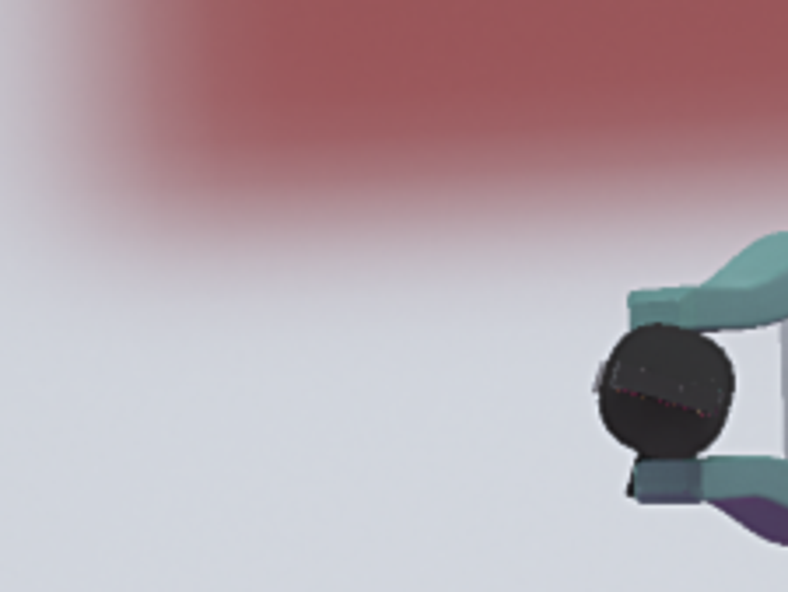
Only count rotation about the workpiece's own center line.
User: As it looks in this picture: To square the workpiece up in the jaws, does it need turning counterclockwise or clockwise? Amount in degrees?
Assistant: Counterclockwise, 19.0°

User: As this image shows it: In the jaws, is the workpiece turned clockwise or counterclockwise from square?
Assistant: Clockwise

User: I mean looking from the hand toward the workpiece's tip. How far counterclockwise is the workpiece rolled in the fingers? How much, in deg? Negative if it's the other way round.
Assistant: 19.0
